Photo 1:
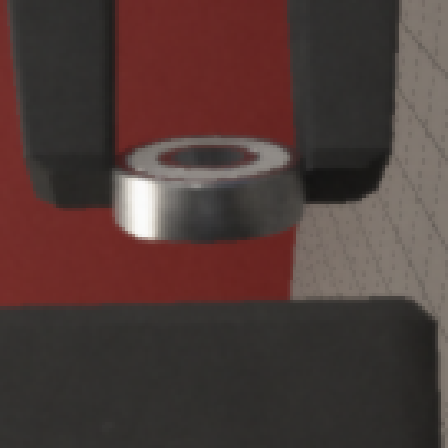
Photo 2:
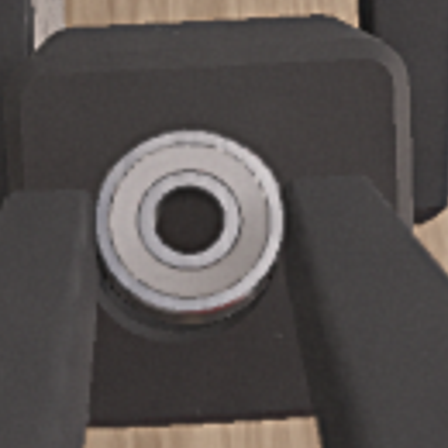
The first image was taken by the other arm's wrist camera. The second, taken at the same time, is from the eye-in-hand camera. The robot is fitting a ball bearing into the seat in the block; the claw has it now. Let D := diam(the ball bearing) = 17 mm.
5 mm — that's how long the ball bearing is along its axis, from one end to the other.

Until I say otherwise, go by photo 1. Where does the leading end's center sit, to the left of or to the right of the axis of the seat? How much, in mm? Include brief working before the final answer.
Leading end at (209, 212), seat at (222, 323)
Gap along the axis ≈ 9.6 mm
Pushed straight in, it lands at (212, 319)
Its miss has a component of 10.0 px to the left
Scale that way ≈ 11.12 px/mm
Offset = 10.0 / 11.12 = 0.9 mm
Answer: 0.9 mm left
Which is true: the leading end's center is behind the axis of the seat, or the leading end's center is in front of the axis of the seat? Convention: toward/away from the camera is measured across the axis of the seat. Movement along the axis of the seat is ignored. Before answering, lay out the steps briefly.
Photo 1: leading end at (209, 212), seat at (222, 323)
Photo 2: leading end at (189, 234), seat at (178, 250)
Let g be the gap along the axis, d the offset away from photo 1's camera, and s the offset to the right in photo 1
s ≈ -0.9 mm
In photo 1 it looks 9.9 mm out along the axis: 1.0 g - 0.09 d = 9.9
In photo 2 it looks -1.5 mm out along the axis: 0.24 g + 0.97 d - 0.03 s = -1.5
Solving: g = 9.5 mm, d = -3.9 mm
Answer: In front
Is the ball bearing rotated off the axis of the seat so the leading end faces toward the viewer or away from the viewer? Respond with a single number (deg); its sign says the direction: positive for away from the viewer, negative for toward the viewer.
28
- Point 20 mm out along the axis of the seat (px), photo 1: (216, 111)
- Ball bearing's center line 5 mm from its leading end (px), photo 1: (208, 158)
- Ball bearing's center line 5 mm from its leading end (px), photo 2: (189, 220)
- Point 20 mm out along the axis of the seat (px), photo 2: (181, 307)
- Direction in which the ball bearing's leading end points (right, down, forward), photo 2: [0.01, 0.48, 0.87]
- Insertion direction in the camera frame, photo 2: [-0.01, 0.02, 1.00]
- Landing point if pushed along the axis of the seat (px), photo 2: (187, 211)
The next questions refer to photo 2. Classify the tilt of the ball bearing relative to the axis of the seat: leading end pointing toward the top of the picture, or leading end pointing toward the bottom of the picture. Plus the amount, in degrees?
28° down
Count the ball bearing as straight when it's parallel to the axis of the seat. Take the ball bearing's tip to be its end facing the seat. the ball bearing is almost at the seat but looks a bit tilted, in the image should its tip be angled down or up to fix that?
its tip should be angled up.
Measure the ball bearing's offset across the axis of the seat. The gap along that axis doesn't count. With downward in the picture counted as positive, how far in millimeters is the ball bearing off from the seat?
-4.0 mm
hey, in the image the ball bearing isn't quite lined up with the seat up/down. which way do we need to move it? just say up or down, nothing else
down
